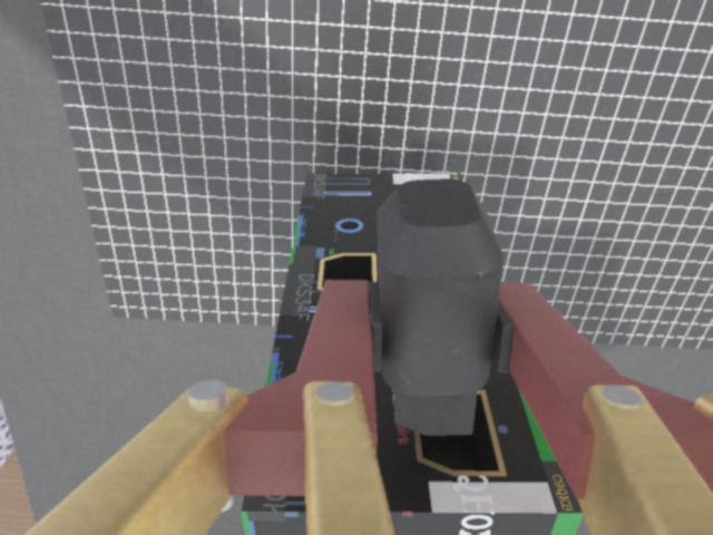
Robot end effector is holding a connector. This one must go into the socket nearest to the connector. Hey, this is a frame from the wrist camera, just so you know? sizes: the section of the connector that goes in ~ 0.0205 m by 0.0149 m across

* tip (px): (428, 396)
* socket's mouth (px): (454, 429)
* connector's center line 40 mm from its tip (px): (435, 234)
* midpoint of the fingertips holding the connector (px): (426, 302)
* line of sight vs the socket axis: 40.7°
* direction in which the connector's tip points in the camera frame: [0.04, 0.83, 0.56]
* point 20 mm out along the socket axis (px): (464, 362)
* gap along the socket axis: 9.0 mm
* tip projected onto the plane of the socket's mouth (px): (425, 425)

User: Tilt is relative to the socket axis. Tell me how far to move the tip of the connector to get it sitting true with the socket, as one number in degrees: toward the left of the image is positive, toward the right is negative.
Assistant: 2.3°

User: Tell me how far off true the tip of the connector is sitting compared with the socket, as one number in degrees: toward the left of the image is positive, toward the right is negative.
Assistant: -2.3°

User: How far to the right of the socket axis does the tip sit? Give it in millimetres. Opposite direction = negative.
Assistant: -6.3

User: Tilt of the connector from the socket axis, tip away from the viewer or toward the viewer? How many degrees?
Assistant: away, 0.7°

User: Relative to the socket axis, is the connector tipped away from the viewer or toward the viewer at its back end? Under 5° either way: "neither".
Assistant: neither

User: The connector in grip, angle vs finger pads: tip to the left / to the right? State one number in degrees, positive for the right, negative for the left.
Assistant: 3.1
